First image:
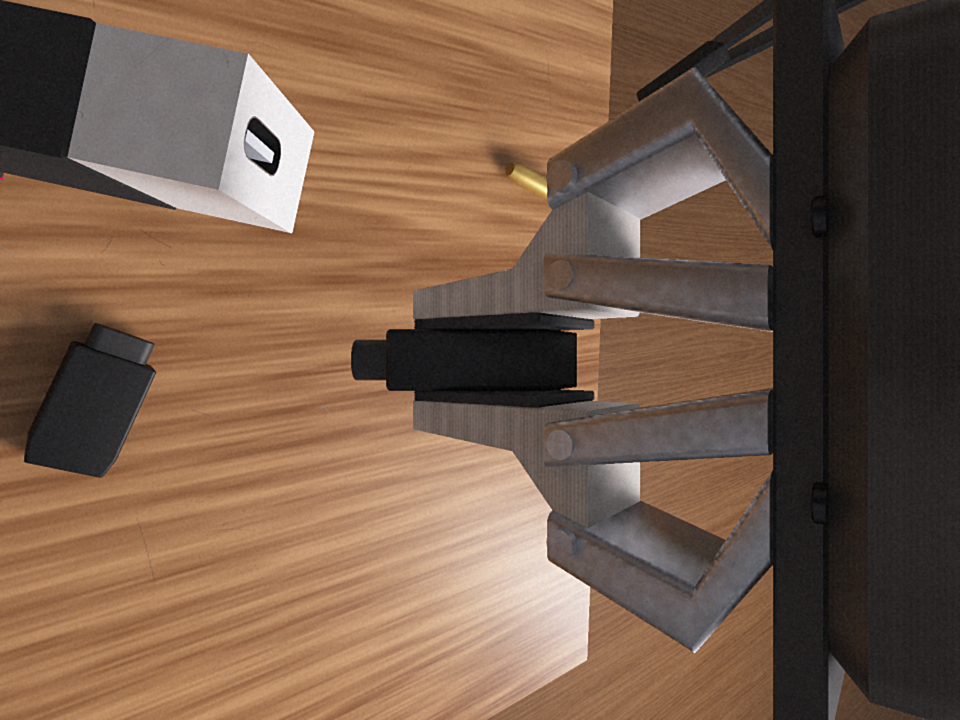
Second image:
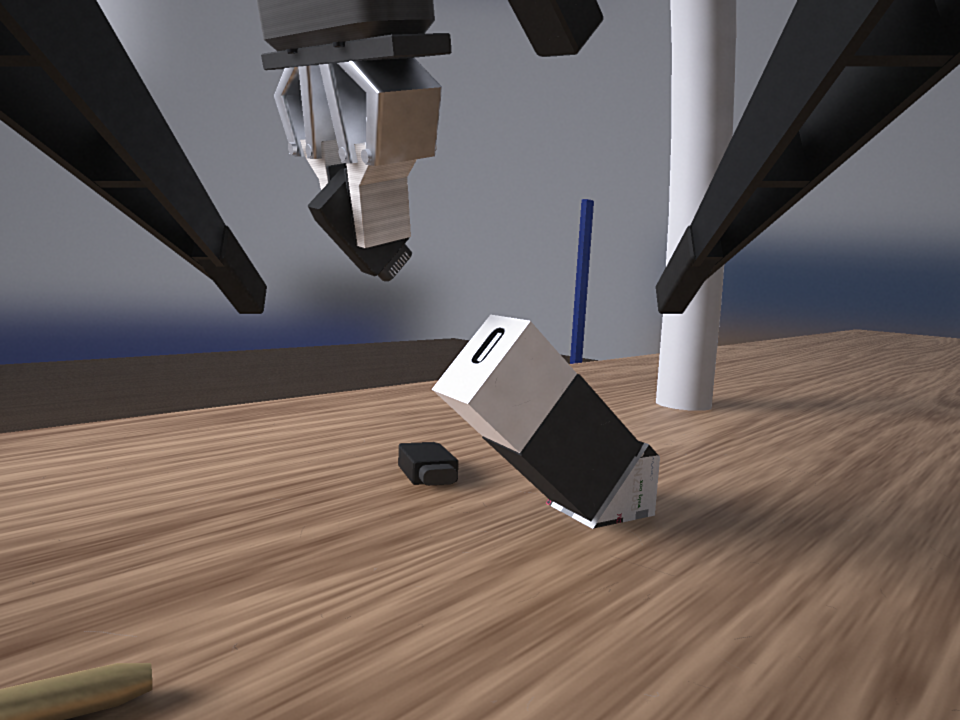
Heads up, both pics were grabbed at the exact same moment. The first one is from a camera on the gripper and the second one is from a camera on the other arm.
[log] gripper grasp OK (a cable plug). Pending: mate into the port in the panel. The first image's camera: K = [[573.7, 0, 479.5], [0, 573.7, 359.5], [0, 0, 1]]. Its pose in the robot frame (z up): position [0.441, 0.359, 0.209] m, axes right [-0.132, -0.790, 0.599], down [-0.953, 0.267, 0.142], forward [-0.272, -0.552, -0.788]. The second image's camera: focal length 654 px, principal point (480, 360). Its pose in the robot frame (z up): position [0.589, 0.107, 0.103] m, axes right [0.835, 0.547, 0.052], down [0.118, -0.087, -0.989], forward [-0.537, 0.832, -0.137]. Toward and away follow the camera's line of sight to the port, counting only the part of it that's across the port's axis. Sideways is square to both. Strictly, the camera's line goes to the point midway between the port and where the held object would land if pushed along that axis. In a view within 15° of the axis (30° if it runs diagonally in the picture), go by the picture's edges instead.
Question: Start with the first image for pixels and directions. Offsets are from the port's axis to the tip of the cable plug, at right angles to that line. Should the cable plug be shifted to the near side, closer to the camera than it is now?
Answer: No

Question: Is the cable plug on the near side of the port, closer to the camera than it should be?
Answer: Yes
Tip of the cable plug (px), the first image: (361, 360)
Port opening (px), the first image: (263, 147)
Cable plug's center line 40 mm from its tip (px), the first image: (558, 360)
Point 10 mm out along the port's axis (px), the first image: (307, 157)
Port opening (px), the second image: (488, 345)
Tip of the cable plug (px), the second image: (397, 266)
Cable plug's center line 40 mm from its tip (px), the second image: (335, 193)
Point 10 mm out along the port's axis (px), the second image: (471, 328)
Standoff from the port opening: 33.5 mm
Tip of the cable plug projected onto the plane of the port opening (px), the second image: (449, 319)
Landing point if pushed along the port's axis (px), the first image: (205, 324)
